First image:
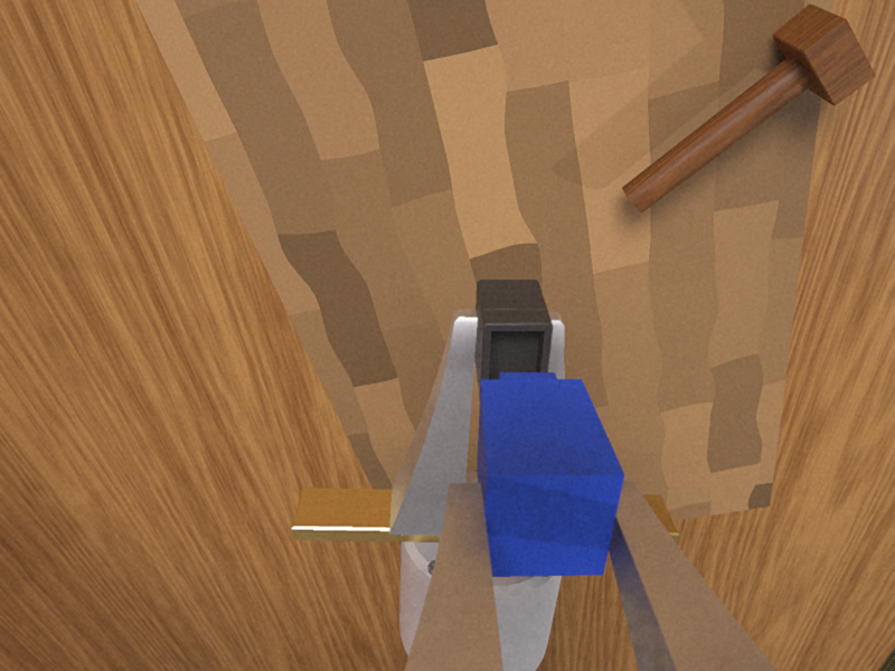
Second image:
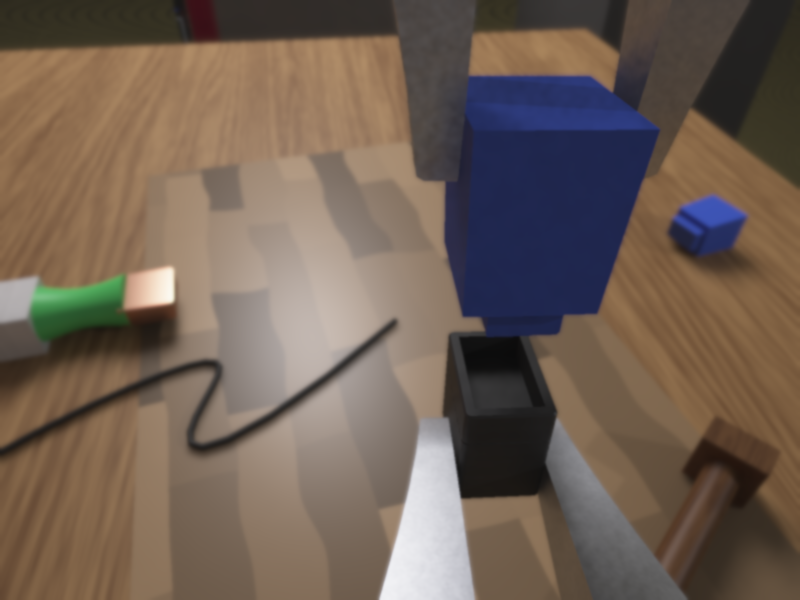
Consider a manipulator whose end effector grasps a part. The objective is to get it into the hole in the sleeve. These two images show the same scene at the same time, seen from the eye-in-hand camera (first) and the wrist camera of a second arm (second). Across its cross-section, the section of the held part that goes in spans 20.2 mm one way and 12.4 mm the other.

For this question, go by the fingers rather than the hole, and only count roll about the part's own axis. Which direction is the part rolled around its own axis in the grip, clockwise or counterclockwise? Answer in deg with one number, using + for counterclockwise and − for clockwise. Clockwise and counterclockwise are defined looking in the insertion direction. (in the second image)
0
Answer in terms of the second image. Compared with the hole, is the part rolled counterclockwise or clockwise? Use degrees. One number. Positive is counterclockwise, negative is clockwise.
0
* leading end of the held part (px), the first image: (523, 406)
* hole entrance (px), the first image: (515, 366)
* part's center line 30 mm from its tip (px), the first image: (543, 504)
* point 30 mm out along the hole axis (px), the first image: (532, 446)
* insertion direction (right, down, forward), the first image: [-0.03, -0.53, 0.85]
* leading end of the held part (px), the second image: (509, 302)
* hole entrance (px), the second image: (498, 369)
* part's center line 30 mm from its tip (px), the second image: (534, 139)
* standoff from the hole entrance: 16.1 mm
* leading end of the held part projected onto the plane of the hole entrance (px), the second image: (499, 369)
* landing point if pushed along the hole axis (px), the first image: (515, 366)
